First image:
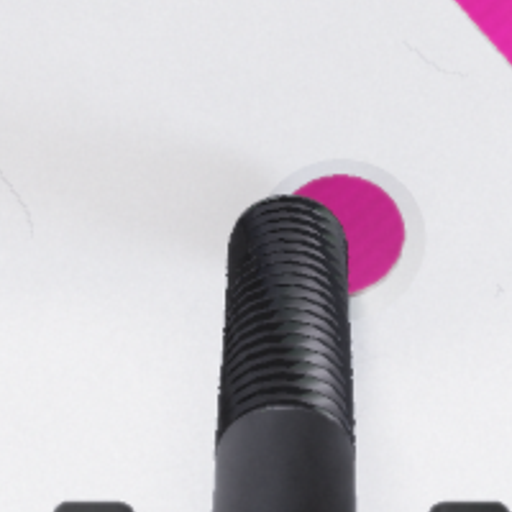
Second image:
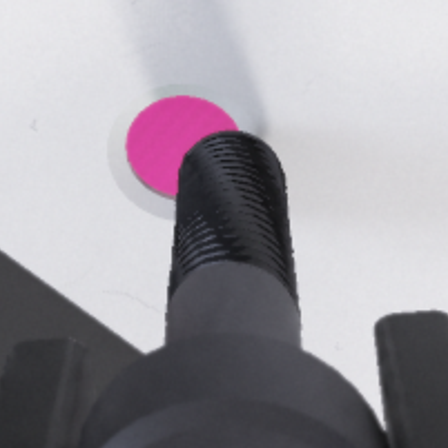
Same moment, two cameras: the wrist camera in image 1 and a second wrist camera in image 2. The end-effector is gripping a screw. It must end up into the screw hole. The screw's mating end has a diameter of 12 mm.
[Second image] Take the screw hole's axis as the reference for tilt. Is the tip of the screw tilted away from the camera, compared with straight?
Yes
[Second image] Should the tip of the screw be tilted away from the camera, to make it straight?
No
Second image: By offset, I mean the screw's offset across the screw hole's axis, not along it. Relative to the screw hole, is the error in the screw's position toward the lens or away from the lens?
Away from the lens
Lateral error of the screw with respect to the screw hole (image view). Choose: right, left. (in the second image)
Right
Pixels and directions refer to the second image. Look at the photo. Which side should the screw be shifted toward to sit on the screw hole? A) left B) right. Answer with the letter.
A
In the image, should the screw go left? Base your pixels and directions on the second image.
Yes
